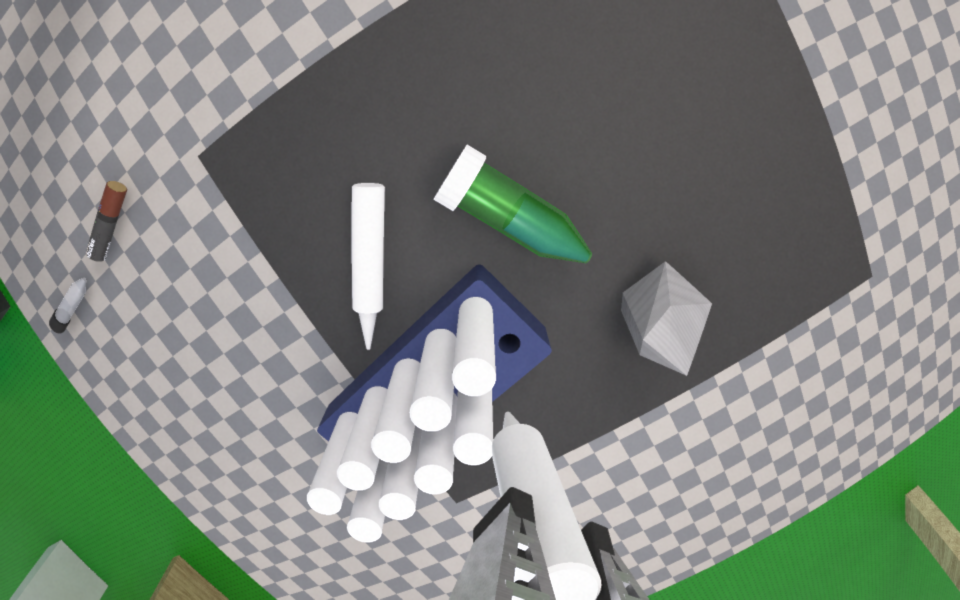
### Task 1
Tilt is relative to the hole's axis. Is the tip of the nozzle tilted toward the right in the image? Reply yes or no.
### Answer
no
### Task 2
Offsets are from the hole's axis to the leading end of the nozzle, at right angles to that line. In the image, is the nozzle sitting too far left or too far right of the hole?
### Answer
Left
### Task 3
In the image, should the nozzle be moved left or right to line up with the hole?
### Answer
Right
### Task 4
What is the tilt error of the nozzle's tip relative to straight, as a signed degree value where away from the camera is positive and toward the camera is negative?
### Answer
+8°
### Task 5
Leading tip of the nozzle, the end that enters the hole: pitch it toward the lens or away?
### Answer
Toward the lens
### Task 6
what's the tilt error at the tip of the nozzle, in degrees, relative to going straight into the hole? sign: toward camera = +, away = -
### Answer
-8°
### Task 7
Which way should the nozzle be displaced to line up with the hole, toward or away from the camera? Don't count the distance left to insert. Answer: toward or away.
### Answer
away
